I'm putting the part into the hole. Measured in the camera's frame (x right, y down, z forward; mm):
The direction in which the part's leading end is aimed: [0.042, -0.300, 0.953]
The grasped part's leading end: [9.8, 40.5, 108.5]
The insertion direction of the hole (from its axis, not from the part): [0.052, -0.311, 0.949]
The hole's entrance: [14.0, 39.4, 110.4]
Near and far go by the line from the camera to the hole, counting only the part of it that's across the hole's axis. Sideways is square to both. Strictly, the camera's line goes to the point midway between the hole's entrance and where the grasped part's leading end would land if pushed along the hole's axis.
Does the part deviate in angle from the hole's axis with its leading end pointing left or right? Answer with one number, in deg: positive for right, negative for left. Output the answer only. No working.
-1
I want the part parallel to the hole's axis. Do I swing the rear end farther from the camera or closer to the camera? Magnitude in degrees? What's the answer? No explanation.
1° farther
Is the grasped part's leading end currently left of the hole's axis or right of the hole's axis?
Left
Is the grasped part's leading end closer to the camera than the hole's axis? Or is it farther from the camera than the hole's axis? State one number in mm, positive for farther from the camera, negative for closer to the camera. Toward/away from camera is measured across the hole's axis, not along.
0.1
